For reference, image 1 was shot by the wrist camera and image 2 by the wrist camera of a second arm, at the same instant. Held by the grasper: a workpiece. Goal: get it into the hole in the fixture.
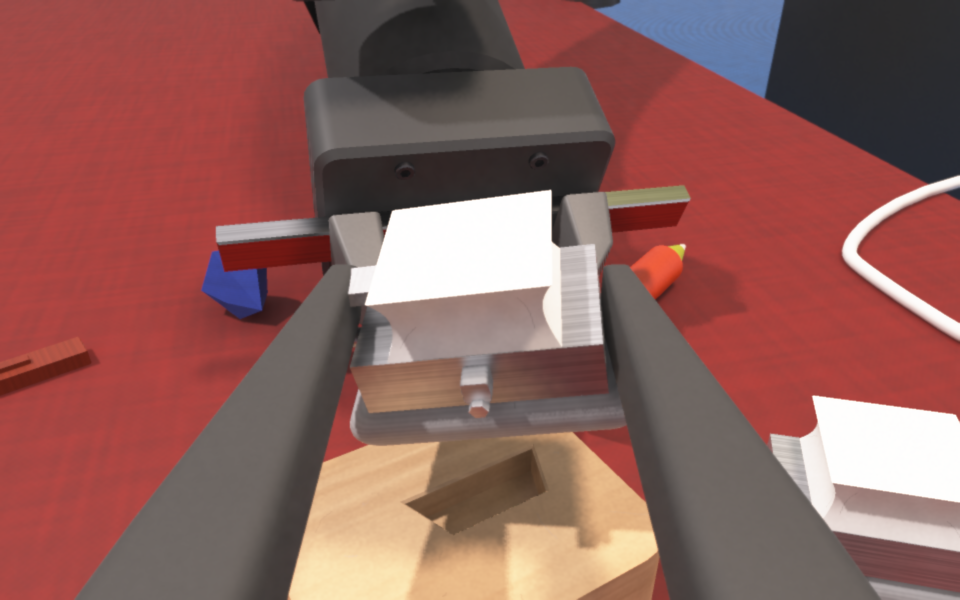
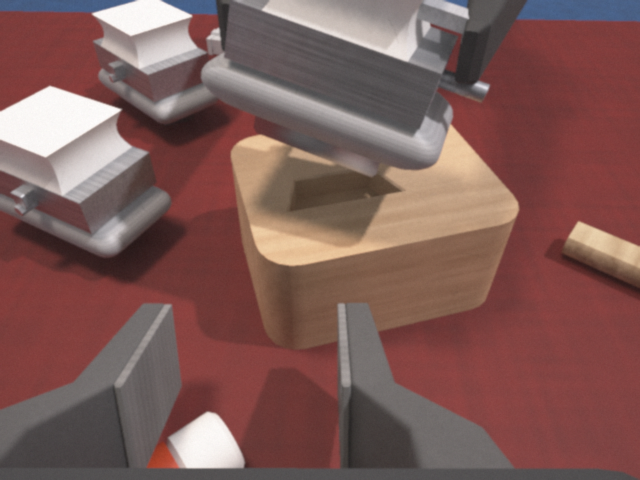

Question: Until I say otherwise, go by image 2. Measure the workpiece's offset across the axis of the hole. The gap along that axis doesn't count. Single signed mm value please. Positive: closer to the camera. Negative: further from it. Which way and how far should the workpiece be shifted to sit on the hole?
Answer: -4
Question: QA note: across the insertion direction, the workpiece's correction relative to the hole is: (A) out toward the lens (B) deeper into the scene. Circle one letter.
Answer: B
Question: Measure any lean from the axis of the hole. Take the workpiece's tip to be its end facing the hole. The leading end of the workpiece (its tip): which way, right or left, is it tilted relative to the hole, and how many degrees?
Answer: Left, 12.1°
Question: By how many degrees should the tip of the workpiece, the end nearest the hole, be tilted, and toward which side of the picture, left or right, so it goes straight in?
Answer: 12.1° to the right
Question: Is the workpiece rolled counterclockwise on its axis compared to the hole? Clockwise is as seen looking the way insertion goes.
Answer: No
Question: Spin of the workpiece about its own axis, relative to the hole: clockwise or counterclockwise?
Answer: Clockwise
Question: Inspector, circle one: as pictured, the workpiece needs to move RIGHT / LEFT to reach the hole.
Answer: Right
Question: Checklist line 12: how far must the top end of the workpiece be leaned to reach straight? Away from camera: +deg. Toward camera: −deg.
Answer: -4.2°
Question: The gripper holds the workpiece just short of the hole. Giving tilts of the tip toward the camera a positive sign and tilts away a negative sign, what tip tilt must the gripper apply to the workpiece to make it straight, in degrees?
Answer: -4.2°
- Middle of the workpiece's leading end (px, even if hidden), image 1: (506, 415)
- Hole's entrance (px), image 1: (485, 491)
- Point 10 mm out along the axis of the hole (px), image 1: (485, 449)
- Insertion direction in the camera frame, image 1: [0.00, 0.84, 0.54]
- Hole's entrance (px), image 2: (340, 186)
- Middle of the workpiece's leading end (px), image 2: (320, 144)
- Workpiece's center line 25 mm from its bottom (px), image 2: (352, 21)
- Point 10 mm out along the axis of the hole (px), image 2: (342, 149)
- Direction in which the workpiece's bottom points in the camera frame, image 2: [-0.22, 0.75, 0.63]
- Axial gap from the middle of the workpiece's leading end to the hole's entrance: 13 mm
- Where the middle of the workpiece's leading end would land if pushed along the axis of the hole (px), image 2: (319, 195)
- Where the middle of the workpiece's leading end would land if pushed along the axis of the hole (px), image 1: (505, 472)
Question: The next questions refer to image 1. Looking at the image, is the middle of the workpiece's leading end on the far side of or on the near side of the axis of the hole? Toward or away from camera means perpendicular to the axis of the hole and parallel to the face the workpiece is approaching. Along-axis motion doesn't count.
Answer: Far side
